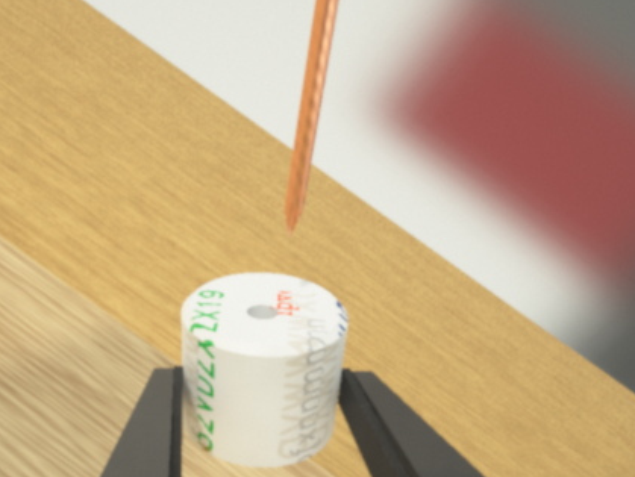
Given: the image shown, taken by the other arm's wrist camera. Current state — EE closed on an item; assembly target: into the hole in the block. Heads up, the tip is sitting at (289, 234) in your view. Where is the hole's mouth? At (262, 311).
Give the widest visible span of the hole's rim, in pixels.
31
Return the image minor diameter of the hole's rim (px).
15
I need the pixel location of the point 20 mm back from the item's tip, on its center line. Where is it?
(308, 114)
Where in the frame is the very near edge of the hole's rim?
(261, 319)
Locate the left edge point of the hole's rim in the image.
(246, 310)
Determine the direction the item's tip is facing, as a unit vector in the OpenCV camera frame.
[-0.04, 0.80, 0.59]
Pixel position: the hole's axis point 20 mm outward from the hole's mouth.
(268, 205)
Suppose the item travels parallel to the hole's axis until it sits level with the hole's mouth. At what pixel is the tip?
(283, 317)
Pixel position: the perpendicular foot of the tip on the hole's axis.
(267, 230)
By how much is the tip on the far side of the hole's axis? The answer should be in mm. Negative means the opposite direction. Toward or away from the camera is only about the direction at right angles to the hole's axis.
-1.5
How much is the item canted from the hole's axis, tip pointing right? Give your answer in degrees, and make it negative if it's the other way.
-4
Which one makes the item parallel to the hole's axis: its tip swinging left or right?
Right
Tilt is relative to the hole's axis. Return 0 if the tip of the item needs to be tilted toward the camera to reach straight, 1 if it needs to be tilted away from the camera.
0
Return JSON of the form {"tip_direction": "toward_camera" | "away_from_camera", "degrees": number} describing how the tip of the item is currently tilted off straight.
{"tip_direction": "away_from_camera", "degrees": 6}
